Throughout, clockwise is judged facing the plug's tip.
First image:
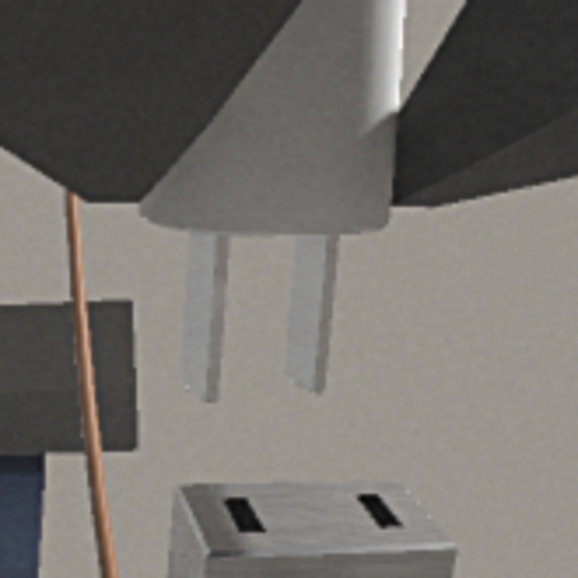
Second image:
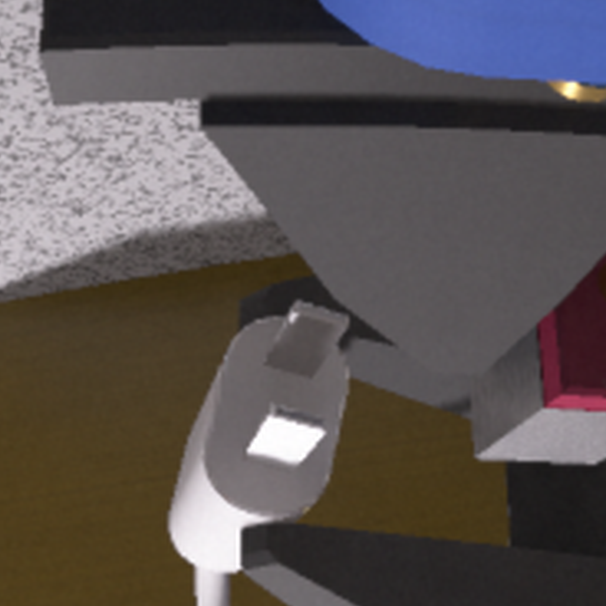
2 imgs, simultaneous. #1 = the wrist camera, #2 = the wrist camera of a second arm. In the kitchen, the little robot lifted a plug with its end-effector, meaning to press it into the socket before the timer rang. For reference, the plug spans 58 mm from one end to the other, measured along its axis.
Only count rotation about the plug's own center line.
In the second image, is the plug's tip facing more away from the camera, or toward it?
toward
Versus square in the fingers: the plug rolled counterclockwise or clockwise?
clockwise
